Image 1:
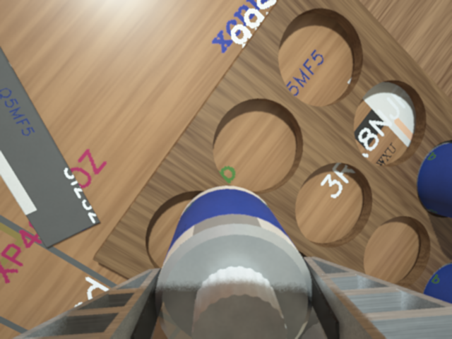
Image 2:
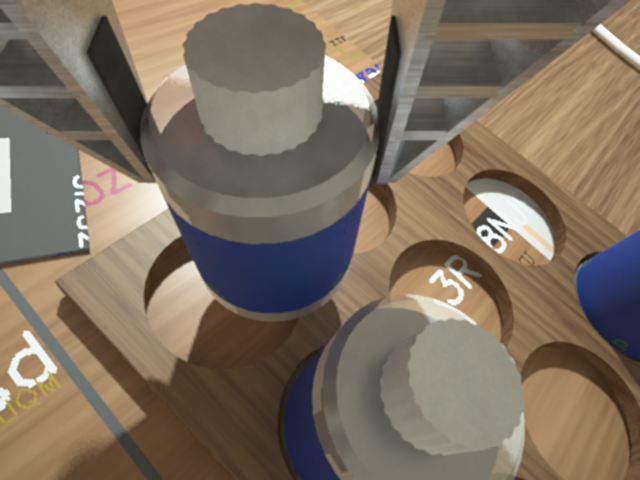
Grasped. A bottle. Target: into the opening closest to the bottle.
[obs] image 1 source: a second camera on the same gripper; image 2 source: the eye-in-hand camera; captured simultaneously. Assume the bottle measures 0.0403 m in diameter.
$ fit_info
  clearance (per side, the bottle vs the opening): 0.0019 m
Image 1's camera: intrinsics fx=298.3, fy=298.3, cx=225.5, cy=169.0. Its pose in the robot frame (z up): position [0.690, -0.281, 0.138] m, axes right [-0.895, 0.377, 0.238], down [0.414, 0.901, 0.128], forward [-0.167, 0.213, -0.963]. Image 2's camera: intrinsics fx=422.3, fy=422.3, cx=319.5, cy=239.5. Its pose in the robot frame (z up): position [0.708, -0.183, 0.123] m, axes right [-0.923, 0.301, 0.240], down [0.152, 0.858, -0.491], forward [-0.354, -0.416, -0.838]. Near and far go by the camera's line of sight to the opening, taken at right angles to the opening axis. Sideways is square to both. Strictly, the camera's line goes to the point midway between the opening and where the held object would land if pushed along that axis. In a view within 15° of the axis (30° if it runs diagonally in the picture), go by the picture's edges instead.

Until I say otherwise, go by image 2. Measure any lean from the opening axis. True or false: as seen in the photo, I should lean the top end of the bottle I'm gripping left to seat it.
False

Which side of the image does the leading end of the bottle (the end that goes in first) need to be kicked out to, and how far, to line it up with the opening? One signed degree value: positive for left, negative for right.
11°

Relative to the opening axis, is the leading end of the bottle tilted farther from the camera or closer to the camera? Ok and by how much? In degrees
2 degrees farther

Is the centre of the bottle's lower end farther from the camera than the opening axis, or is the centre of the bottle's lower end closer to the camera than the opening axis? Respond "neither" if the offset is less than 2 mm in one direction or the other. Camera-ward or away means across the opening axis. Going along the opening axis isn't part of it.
Farther

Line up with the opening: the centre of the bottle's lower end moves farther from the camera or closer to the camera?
Closer
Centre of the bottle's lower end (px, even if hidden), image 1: (226, 232)
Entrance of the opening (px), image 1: (195, 238)
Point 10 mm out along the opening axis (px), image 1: (198, 246)
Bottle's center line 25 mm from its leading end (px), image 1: (230, 260)
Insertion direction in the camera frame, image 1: [-0.24, -0.13, 0.96]
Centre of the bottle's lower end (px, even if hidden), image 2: (275, 251)
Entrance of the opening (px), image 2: (226, 290)
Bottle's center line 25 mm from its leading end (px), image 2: (270, 195)
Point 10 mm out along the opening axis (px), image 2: (228, 275)
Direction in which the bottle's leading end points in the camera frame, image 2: [-0.04, 0.50, 0.86]
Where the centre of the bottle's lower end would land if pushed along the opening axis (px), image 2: (268, 275)
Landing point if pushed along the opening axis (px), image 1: (218, 221)

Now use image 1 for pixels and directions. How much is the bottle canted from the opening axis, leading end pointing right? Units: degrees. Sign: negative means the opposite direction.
11

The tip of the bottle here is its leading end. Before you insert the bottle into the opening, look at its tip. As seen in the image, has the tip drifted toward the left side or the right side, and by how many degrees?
The right side, 11 degrees
